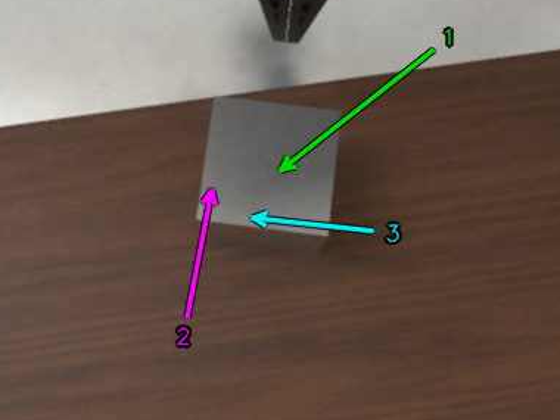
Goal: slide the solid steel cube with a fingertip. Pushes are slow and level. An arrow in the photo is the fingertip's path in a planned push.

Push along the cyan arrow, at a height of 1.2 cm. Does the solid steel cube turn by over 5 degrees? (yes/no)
yes

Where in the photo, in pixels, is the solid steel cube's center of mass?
(267, 180)

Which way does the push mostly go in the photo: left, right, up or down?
left

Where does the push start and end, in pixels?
From (372, 230) to (253, 217)
